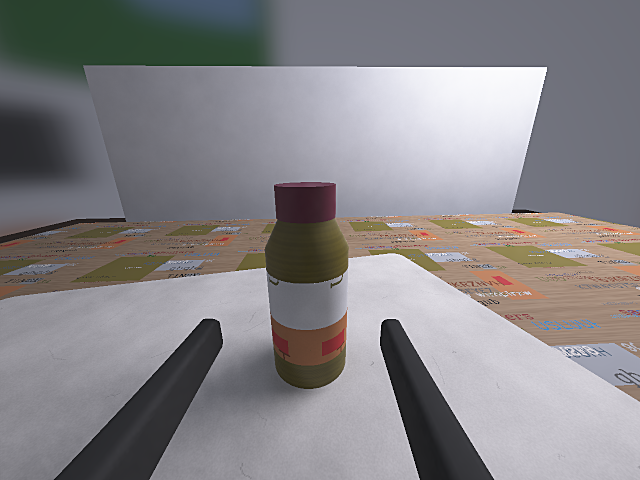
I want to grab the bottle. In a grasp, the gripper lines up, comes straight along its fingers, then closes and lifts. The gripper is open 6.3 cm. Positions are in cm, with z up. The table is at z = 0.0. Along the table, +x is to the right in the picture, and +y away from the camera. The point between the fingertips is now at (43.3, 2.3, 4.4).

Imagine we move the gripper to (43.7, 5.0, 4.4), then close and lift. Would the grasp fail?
No
